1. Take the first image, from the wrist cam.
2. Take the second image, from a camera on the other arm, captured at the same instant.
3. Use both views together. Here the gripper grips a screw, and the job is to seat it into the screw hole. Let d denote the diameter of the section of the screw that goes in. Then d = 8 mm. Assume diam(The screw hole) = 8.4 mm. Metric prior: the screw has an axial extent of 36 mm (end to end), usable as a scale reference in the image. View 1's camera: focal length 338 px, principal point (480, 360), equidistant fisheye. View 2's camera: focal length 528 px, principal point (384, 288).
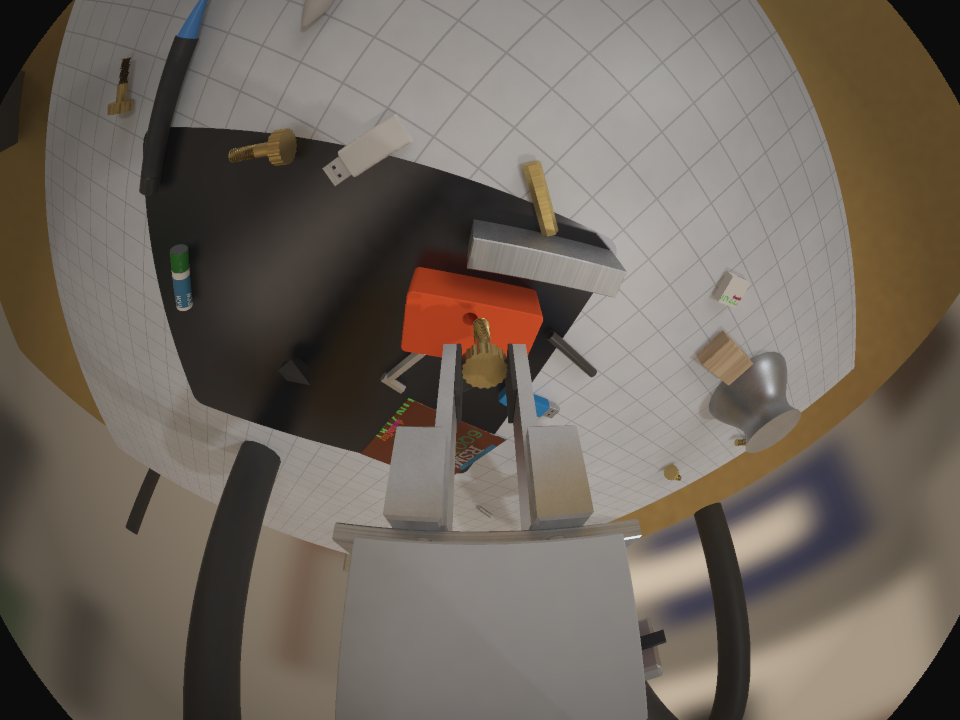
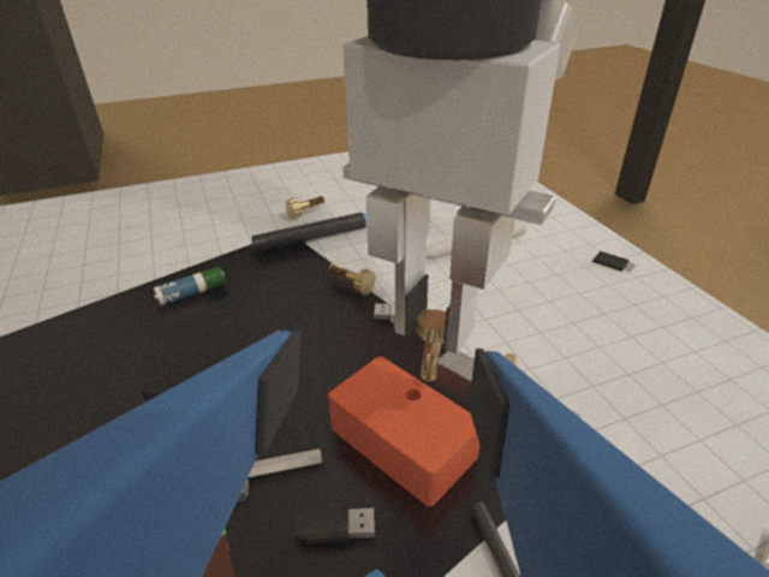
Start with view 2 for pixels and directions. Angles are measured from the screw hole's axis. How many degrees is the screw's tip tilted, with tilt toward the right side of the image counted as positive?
-4°
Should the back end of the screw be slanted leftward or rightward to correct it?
It should be slanted leftward.
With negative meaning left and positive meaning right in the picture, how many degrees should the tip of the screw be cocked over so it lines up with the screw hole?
4°
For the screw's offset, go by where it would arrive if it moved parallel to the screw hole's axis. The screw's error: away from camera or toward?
Away from the camera.
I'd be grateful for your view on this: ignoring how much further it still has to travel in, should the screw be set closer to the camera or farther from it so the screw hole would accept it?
closer
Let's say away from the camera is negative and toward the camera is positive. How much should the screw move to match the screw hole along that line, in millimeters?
+3 mm
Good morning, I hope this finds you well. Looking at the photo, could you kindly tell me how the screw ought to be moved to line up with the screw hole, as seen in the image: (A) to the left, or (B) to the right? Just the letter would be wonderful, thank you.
A
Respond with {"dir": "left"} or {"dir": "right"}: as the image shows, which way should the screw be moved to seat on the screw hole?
{"dir": "left"}
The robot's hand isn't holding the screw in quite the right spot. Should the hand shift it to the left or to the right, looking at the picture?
It should shift it to the left.
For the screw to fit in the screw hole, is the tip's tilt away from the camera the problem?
No
